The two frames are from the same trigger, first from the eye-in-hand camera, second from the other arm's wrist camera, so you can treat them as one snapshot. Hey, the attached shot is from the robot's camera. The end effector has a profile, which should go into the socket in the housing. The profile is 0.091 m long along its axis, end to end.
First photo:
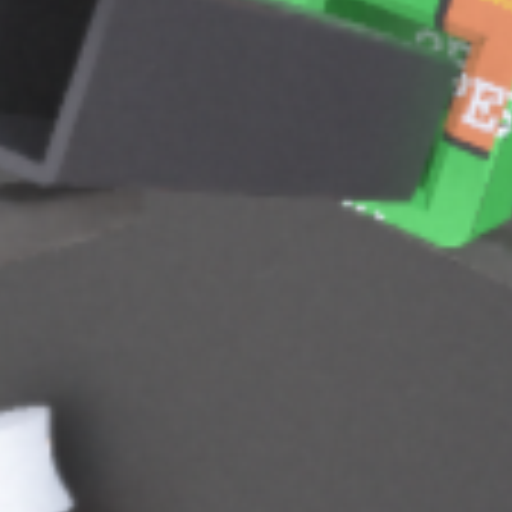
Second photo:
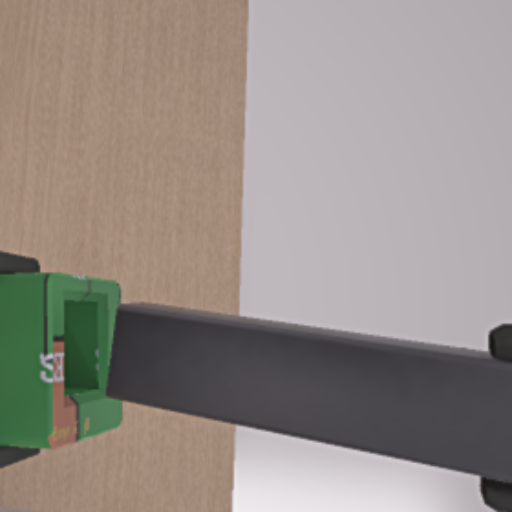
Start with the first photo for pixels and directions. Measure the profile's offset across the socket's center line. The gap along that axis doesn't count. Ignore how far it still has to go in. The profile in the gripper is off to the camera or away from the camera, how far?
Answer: To the camera, 2.8 mm.
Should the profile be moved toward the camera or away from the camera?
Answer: away from the camera
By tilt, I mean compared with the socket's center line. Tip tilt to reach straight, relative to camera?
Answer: 3° toward the camera.
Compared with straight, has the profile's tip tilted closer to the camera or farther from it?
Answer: Farther from the camera.
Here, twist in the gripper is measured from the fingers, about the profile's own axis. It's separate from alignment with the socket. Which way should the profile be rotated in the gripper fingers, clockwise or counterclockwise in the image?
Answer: Counterclockwise
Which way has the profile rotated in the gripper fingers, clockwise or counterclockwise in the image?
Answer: Clockwise
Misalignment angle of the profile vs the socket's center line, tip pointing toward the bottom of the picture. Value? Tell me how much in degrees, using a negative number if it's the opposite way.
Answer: 9
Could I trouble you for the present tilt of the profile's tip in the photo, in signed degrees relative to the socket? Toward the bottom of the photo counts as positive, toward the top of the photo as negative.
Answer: +9°
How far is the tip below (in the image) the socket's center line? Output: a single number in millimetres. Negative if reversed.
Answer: 2.1
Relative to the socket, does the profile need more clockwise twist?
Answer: Yes.
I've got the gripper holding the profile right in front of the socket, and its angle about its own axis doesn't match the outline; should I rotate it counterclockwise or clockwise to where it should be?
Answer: Rotate it 3° clockwise.
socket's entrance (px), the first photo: (370, 89)
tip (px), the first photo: (365, 107)
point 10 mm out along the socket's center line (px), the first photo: (343, 96)
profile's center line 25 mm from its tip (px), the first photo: (290, 93)
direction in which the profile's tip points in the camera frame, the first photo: [0.49, 0.16, 0.86]
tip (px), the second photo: (126, 347)
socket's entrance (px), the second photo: (87, 346)
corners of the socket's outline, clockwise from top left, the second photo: (67, 298), (105, 301), (105, 389), (68, 397)
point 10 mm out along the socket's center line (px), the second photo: (128, 347)
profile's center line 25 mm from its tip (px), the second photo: (242, 368)
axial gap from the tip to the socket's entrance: 10.7 mm
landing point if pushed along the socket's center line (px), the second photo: (81, 347)
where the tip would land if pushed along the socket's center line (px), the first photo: (393, 98)
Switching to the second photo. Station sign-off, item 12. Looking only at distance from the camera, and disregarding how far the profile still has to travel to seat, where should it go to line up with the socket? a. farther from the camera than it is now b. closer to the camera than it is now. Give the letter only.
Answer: a
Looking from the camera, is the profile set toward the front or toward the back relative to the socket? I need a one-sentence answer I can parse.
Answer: It is set toward the front.
